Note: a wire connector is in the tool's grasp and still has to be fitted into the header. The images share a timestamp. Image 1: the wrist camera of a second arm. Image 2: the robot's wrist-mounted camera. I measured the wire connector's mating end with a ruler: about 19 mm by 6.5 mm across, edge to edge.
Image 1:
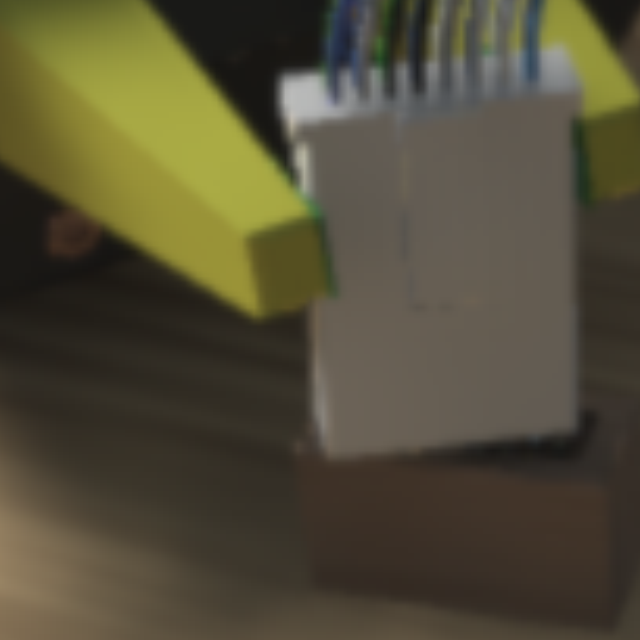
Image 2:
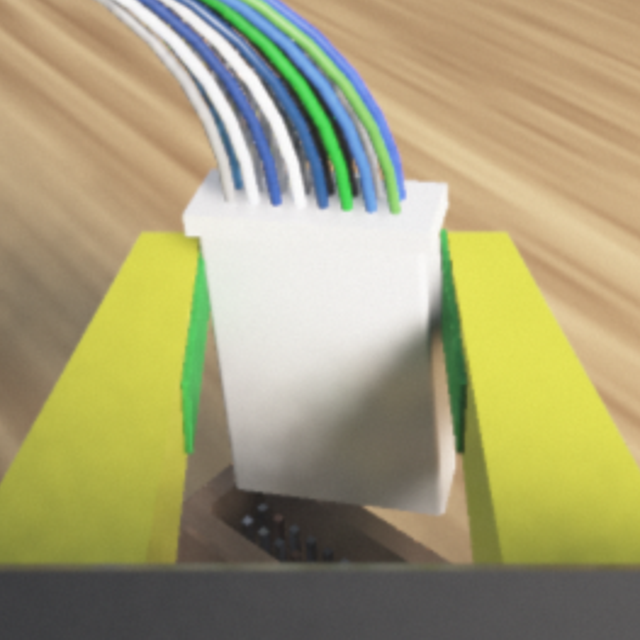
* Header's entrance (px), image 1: (468, 422)
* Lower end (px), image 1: (446, 423)
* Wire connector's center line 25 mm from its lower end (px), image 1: (433, 135)
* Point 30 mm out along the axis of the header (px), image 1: (437, 85)
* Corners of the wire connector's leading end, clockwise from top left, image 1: (316, 414), (562, 386), (579, 432), (327, 462)
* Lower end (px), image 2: (345, 476)
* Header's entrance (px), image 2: (310, 539)
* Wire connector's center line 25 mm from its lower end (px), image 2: (319, 241)
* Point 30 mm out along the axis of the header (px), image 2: (290, 253)
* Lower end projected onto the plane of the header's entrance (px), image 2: (347, 505)
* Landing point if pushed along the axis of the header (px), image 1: (450, 458)

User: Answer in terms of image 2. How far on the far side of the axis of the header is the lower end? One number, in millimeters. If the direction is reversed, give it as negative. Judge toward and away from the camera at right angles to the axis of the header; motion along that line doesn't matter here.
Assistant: 3.6

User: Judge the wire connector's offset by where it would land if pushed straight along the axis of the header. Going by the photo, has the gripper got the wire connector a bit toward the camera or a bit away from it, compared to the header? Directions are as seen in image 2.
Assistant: A bit away from the camera, 3.6 mm.

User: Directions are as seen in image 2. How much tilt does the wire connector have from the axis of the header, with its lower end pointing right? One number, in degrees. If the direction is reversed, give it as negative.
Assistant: 2.4

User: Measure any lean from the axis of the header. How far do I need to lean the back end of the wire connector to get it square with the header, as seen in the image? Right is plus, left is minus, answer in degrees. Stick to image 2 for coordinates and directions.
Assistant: 2.4°

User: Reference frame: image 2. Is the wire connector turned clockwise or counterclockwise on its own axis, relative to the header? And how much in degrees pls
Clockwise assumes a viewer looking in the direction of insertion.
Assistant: Counterclockwise, 26.6 degrees

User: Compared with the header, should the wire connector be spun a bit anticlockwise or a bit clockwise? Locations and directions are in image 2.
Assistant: clockwise

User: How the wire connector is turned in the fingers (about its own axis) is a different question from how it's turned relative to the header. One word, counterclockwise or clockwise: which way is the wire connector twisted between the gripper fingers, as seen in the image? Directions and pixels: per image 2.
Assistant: clockwise

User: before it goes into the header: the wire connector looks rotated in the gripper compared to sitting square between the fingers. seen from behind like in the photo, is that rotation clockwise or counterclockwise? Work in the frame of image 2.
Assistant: clockwise

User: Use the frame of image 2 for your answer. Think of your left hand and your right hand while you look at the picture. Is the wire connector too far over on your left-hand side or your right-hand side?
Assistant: It's too far over on the right-hand side.

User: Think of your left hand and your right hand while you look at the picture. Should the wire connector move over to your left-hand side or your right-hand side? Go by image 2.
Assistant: It should move over to the left-hand side.
